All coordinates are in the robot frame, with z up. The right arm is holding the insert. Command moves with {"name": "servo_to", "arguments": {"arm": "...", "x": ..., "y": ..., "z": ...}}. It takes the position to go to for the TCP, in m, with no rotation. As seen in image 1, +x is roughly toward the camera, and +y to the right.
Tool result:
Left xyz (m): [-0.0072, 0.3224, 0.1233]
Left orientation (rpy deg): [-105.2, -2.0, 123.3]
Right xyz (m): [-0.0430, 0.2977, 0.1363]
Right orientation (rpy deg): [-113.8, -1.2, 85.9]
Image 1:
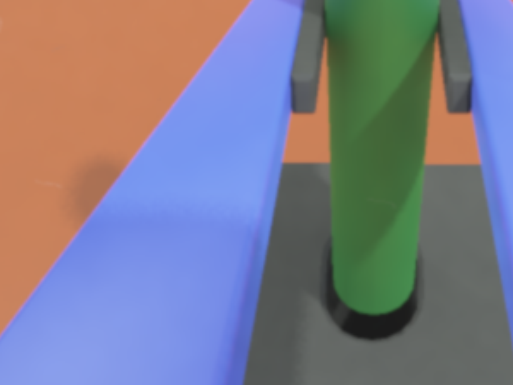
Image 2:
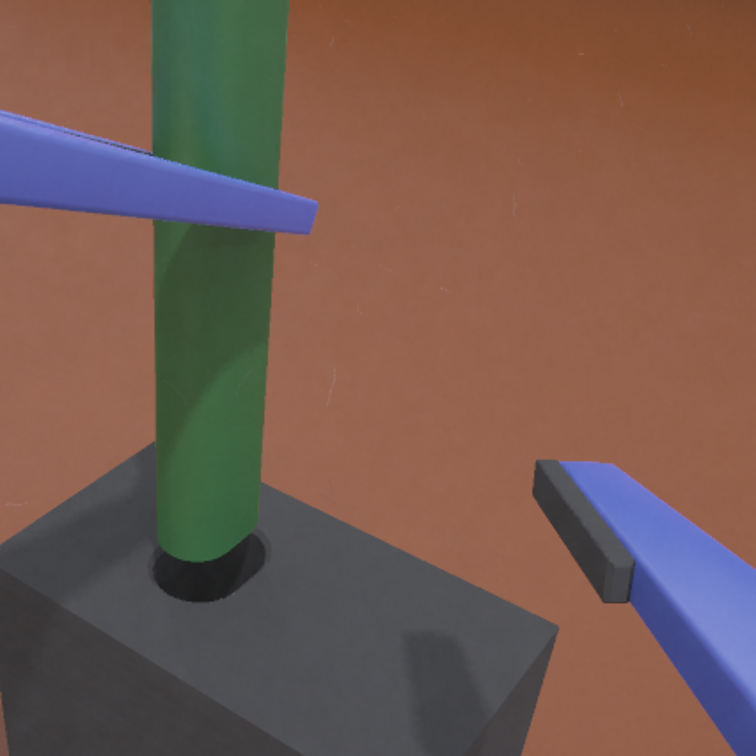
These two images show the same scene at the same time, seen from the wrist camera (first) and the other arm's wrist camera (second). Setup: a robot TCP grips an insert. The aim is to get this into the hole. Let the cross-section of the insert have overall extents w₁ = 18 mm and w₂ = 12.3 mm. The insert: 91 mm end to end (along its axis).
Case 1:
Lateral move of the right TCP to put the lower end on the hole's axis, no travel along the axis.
{"name": "servo_to", "arguments": {"arm": "right", "x": -0.0441, "y": 0.2976, "z": 0.1363}}
